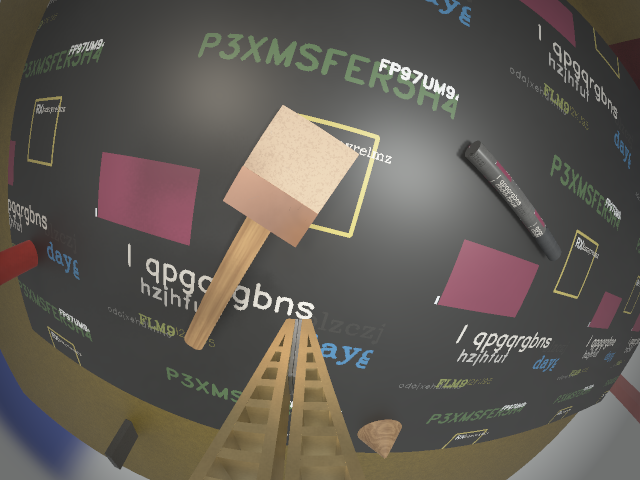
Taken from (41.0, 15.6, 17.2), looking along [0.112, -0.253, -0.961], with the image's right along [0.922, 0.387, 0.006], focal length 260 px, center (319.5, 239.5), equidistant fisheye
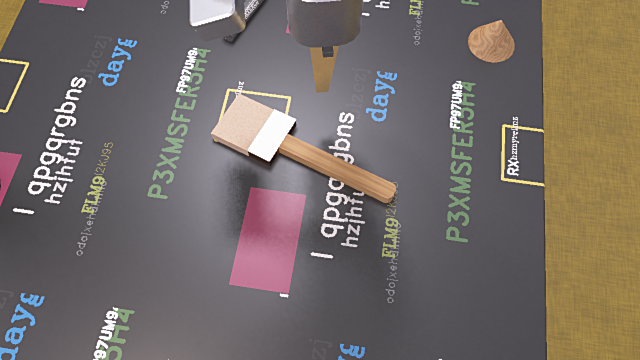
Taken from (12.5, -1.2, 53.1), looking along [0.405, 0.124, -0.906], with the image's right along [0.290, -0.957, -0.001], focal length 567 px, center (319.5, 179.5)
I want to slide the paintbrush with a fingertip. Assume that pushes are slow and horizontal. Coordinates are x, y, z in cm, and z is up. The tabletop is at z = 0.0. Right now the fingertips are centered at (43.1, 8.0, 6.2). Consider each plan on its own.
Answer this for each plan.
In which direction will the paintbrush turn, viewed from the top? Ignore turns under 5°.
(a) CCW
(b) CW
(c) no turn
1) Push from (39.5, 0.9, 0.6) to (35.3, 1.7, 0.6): b
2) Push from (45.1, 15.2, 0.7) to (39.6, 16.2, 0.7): a
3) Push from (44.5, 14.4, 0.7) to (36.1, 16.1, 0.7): a
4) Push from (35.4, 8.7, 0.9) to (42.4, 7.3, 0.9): a
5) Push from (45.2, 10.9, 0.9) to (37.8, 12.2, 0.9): a
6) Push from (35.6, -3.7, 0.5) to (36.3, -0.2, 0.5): c
